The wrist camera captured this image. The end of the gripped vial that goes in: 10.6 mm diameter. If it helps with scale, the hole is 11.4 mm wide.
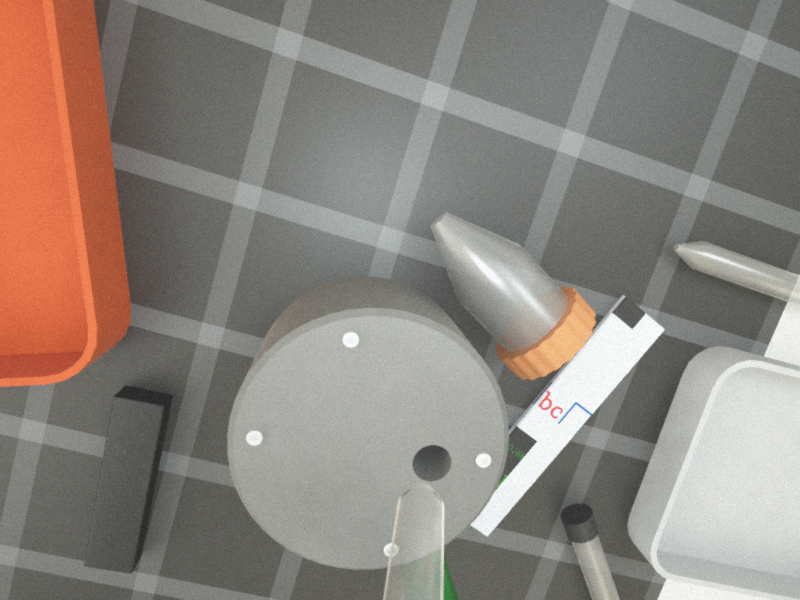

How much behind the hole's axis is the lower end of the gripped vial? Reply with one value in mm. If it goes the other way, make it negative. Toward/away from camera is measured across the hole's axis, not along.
-9.7

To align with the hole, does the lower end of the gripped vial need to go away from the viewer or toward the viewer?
away

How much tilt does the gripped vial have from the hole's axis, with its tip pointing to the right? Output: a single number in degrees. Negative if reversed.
11

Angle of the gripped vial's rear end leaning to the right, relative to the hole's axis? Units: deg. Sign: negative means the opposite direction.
-11

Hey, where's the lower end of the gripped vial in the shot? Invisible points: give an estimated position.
(422, 484)

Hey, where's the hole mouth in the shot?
(432, 463)

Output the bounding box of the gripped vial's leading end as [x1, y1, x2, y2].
[417, 480, 428, 489]

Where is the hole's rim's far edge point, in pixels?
(437, 480)

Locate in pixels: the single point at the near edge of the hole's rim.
(427, 445)

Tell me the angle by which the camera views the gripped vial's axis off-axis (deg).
32

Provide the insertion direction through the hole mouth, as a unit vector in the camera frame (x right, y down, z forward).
[-0.10, -0.20, 0.97]

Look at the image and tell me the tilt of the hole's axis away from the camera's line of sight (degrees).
29

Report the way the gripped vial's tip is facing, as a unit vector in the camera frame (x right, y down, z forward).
[0.08, -0.24, 0.97]

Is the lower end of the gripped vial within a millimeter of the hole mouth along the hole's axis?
no

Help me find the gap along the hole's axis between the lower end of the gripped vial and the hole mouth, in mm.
26.0

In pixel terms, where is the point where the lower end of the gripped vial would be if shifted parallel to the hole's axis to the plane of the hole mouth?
(410, 437)

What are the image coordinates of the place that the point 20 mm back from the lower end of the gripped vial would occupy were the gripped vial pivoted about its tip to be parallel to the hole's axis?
(435, 535)
